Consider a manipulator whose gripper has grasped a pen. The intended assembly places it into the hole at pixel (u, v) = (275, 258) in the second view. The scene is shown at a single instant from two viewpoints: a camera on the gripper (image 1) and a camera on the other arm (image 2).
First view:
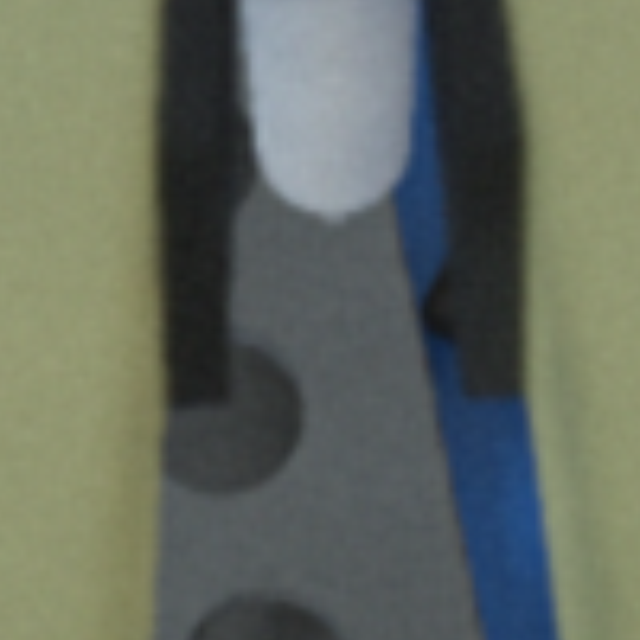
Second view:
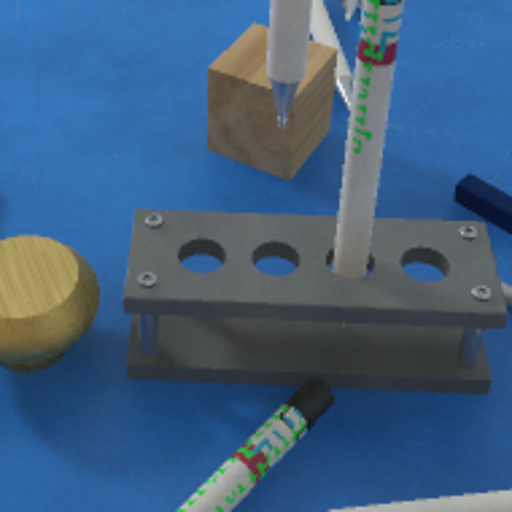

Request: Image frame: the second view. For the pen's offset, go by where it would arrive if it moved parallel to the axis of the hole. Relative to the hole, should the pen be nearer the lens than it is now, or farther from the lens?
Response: Farther

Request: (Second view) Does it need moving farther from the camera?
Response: Yes.

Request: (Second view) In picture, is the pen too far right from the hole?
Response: No

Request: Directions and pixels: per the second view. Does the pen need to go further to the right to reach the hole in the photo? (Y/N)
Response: Y
